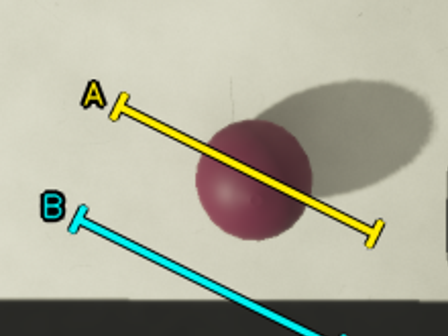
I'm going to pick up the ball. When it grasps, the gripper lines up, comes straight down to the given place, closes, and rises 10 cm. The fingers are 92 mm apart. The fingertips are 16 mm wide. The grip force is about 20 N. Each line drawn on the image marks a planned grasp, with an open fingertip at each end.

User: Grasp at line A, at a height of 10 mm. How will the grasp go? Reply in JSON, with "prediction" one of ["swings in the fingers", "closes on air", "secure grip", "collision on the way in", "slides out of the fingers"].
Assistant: {"prediction": "secure grip"}
